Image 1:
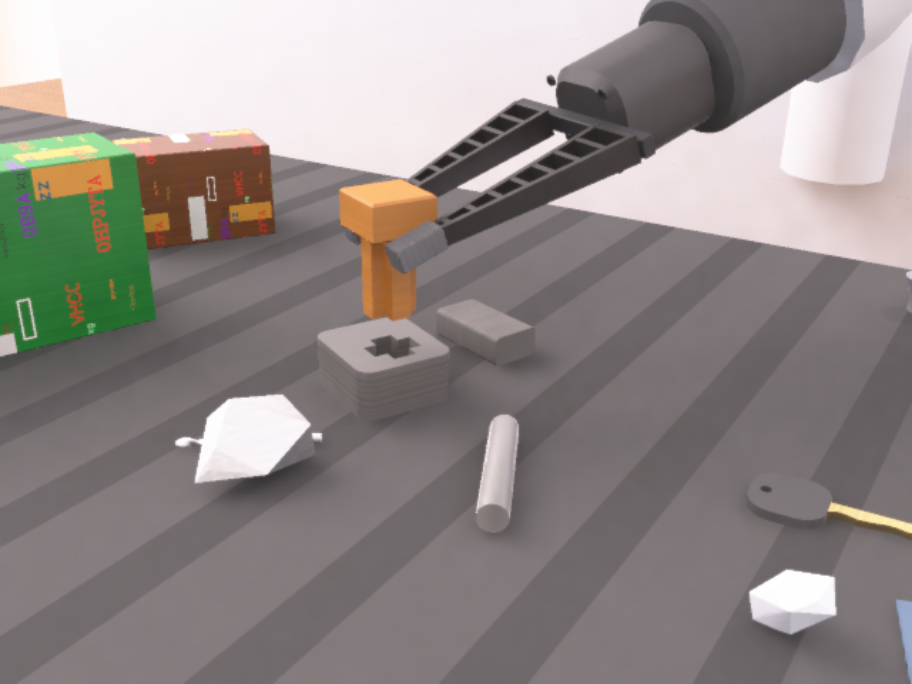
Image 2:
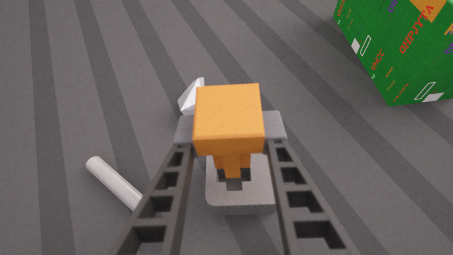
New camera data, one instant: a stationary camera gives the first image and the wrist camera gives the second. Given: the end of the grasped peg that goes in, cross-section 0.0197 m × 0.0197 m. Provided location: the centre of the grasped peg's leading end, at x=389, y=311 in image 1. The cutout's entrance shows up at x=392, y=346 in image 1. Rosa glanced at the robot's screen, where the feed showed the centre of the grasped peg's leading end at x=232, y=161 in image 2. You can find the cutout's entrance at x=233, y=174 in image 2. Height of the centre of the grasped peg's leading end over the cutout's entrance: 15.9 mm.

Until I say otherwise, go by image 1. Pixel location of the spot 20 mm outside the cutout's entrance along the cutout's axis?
x=391, y=301

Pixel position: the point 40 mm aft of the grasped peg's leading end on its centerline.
x=388, y=214

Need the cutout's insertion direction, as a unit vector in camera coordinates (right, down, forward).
[-0.01, 0.91, 0.41]

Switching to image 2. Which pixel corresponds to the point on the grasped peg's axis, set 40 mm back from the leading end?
x=228, y=121

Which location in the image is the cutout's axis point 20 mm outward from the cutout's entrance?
x=232, y=159

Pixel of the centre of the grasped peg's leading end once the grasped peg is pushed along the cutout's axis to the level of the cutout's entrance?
x=233, y=172

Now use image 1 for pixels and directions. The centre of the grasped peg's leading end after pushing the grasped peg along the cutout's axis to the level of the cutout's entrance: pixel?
x=390, y=347

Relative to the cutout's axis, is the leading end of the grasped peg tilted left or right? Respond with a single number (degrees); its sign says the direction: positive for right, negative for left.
0

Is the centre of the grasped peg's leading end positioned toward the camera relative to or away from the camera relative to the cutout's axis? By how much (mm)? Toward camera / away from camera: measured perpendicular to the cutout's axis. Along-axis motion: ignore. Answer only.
Toward, 0.3 mm

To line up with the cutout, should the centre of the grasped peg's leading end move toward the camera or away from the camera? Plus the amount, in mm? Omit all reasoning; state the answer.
Away, 0.3 mm

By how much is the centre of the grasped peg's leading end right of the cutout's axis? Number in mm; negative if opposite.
-0.8

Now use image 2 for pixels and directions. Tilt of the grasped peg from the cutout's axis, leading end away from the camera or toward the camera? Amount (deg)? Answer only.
0 deg
